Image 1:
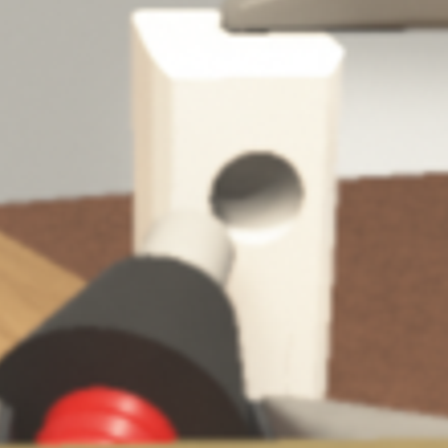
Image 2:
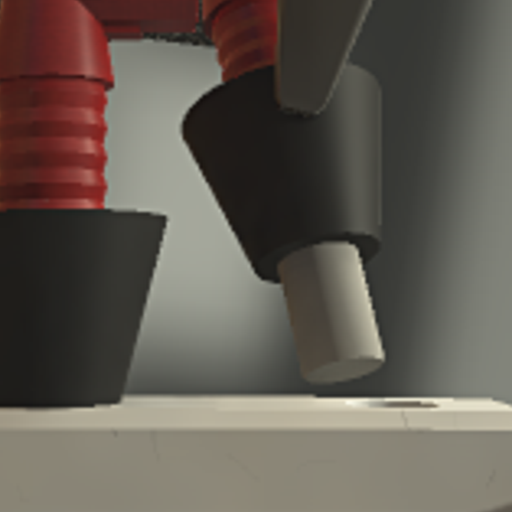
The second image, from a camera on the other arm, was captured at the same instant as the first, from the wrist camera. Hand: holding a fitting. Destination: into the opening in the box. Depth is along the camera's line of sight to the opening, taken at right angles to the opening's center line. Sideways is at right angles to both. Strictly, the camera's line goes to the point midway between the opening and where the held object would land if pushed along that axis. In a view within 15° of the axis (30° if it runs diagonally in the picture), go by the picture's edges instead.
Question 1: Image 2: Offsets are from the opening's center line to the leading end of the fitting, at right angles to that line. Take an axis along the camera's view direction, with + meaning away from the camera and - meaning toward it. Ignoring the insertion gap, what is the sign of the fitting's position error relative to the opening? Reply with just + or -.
+
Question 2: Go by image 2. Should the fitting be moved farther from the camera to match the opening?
No
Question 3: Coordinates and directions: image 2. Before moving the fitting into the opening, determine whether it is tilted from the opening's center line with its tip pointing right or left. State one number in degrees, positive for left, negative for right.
-14
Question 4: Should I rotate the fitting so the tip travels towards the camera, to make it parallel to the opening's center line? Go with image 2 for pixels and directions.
no
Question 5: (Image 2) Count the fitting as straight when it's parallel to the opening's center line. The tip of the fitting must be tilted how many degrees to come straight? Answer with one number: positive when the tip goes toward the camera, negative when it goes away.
-18°
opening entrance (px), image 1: (256, 196)
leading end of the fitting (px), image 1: (191, 246)
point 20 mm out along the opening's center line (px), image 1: (290, 259)
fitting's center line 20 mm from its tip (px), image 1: (152, 345)
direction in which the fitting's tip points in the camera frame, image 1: [0.24, -0.60, 0.76]
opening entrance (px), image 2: (392, 404)
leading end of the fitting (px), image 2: (343, 370)
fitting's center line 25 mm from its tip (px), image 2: (301, 192)
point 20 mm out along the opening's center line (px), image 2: (394, 236)
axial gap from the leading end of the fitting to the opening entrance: 3.5 mm
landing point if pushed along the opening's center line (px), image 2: (343, 398)
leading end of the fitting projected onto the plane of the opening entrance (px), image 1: (187, 236)
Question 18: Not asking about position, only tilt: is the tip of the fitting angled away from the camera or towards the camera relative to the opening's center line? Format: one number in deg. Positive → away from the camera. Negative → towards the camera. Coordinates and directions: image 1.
-2
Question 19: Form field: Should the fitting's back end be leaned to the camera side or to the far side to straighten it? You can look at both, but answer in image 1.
The back end should be leaned 2° to the camera side.
